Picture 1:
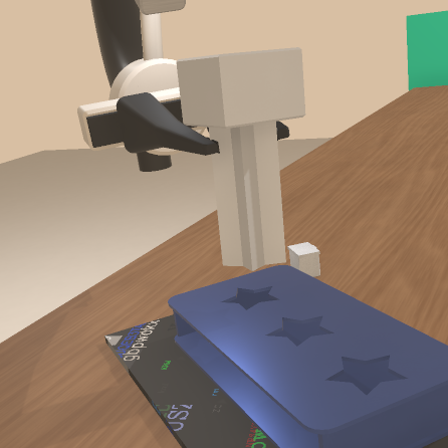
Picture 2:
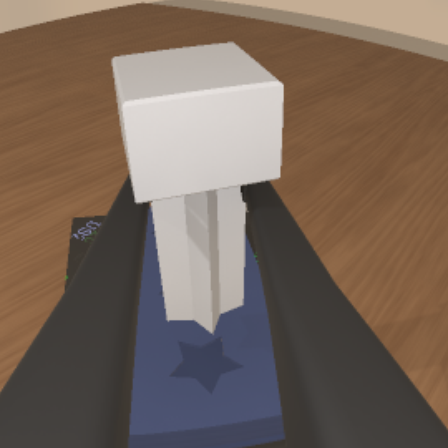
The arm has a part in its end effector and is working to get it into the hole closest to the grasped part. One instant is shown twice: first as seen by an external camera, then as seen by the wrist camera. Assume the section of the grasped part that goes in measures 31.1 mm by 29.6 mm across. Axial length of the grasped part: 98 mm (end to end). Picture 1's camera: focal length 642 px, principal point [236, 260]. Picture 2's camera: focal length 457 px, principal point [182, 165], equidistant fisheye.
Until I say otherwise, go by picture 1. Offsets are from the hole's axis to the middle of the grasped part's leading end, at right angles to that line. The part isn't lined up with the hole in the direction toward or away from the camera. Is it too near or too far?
Too near
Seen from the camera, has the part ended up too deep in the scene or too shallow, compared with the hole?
Too shallow
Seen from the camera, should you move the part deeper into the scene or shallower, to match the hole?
Deeper
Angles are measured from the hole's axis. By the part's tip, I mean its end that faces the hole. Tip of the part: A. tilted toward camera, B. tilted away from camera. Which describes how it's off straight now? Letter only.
A
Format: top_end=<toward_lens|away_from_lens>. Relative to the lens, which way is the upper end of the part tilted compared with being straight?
top_end=away_from_lens
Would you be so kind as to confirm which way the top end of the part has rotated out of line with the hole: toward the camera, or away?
Away
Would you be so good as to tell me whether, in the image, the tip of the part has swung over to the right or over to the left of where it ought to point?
It has swung 2° over to the left.
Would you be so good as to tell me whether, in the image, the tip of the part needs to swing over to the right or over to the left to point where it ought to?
It needs to swing 2° over to the right.
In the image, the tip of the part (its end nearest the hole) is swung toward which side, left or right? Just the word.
left
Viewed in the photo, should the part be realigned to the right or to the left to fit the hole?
Left
